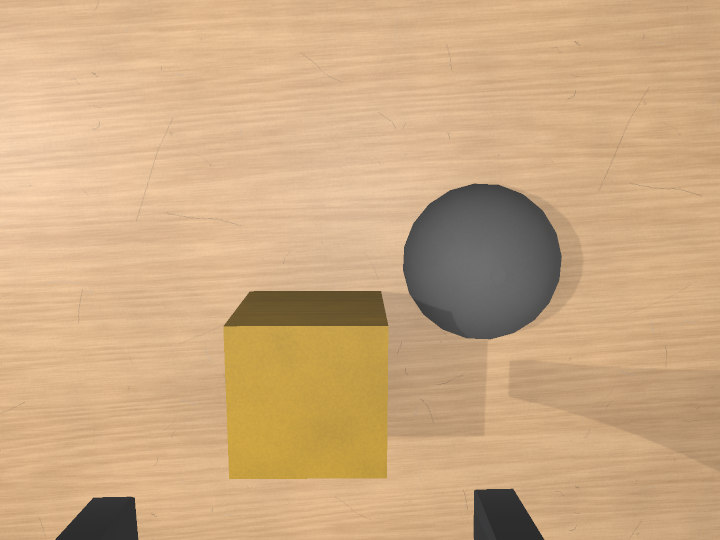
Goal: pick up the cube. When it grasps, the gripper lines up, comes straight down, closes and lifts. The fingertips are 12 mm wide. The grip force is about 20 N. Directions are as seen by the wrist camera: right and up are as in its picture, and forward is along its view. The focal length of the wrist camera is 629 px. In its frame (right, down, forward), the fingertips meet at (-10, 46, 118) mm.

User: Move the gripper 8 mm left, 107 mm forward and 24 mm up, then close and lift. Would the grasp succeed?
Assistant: Yes.

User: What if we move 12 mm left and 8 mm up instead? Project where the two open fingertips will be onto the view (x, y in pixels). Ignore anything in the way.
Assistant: (73, 479) and (410, 472)

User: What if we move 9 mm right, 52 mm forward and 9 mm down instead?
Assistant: (238, 475) and (472, 471)

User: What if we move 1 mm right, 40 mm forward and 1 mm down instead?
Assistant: (198, 461) and (449, 456)
